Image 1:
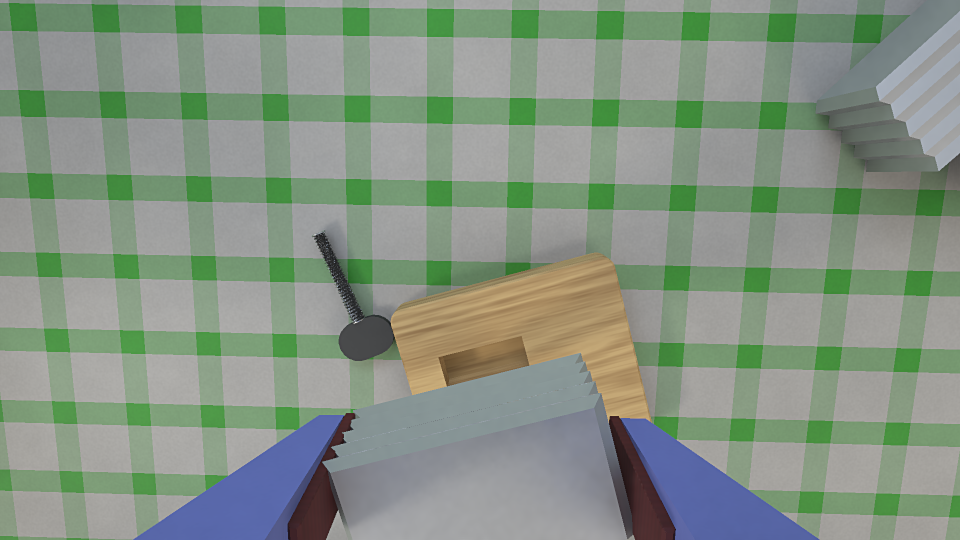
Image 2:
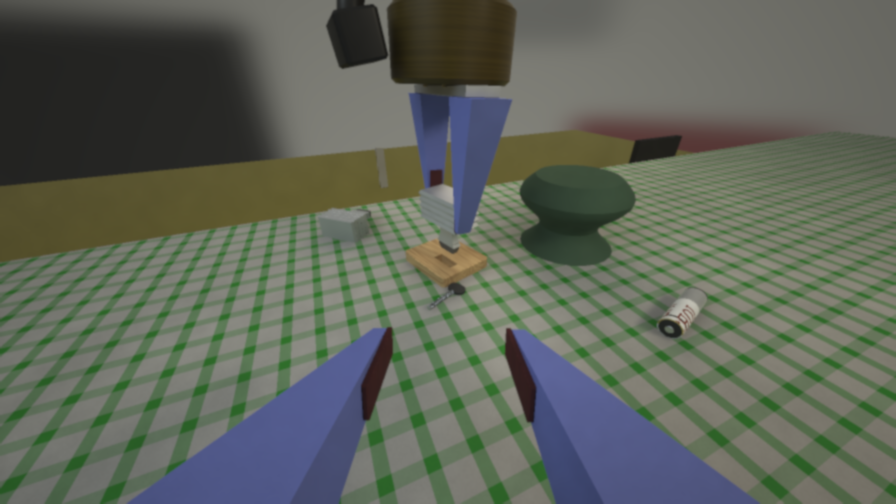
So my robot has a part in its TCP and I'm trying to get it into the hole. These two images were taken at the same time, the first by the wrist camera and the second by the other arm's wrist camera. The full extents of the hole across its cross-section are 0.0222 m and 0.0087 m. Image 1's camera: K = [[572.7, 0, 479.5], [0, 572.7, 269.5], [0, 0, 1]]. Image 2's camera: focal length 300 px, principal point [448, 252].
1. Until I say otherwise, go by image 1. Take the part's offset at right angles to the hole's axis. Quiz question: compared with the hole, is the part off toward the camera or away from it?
Away from it

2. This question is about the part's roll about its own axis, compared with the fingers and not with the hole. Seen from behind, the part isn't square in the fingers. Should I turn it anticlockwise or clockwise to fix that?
clockwise

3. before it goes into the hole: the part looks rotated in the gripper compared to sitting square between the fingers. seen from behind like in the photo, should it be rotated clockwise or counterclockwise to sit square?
clockwise
